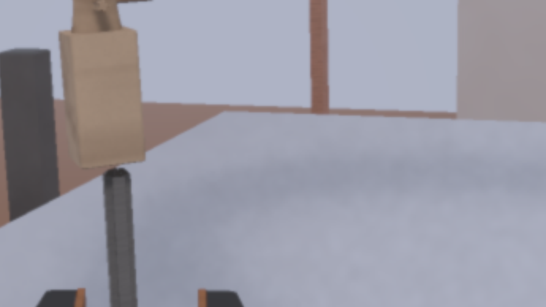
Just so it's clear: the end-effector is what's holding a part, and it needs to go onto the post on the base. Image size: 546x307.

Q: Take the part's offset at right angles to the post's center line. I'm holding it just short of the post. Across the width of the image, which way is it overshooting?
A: To the left.
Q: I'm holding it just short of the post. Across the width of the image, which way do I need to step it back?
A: To the right.
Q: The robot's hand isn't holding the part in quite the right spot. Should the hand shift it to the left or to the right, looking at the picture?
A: It should shift it to the right.
